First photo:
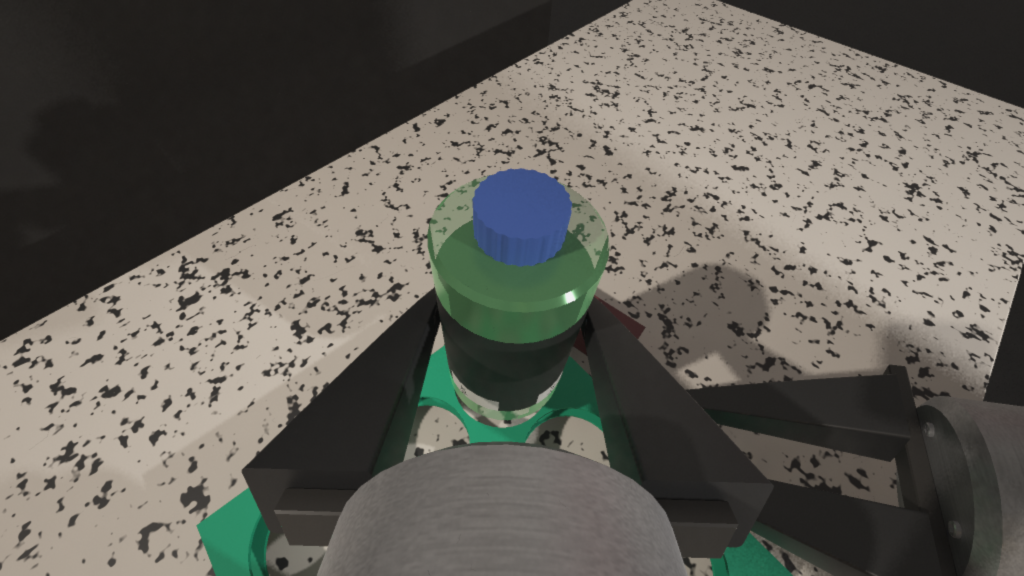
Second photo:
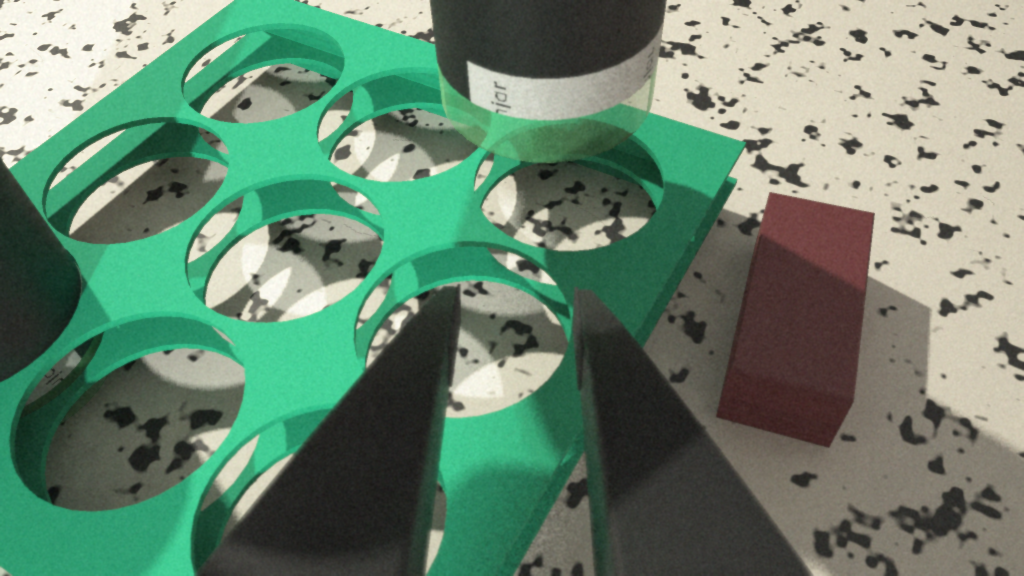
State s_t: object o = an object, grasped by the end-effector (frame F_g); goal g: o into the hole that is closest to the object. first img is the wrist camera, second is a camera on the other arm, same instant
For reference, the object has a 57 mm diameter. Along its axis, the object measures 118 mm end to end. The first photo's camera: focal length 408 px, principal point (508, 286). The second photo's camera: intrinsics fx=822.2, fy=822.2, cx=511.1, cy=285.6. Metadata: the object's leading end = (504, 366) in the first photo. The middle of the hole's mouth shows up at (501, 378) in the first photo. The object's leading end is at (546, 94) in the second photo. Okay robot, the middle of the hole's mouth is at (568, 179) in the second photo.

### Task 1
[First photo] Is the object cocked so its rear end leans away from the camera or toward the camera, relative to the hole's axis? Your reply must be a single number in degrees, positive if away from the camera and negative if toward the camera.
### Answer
1

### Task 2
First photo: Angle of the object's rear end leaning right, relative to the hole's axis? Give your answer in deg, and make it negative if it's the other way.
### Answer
2

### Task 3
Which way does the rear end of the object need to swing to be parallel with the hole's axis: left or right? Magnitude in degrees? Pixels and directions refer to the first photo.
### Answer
Left, 2°

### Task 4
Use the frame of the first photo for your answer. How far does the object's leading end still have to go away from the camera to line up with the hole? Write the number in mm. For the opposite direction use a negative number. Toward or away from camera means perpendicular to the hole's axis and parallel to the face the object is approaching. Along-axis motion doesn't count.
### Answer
7.1

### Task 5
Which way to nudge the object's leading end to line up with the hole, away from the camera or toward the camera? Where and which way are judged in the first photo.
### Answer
Away

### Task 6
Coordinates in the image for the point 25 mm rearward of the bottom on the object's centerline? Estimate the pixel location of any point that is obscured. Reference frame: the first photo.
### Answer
(506, 345)

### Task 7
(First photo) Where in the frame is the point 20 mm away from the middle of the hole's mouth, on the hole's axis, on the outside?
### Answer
(502, 365)

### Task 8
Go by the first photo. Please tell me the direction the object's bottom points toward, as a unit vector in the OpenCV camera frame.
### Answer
[-0.05, 0.56, 0.83]

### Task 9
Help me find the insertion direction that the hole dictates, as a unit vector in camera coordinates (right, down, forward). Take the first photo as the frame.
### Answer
[-0.02, 0.56, 0.83]

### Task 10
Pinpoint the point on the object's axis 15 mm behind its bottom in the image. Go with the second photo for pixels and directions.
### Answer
(547, 48)

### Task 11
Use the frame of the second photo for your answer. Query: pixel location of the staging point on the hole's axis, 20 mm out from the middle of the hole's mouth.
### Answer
(569, 128)

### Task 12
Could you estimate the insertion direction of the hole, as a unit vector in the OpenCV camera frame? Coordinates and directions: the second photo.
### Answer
[0.05, 0.63, 0.78]

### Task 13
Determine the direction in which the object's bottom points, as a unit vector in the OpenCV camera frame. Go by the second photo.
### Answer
[0.03, 0.61, 0.79]

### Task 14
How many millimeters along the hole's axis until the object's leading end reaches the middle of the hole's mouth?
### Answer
35.4 mm

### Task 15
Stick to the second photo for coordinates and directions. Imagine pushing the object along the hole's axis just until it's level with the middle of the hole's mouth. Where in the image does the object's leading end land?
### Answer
(548, 188)

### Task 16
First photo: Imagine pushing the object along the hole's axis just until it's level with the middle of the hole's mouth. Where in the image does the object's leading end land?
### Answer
(503, 389)

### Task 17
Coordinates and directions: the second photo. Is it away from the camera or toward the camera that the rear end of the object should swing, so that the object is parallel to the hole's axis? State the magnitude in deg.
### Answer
Away, 1°

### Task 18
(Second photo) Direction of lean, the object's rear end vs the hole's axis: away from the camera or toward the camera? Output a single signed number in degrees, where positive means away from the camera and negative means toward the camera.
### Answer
-1
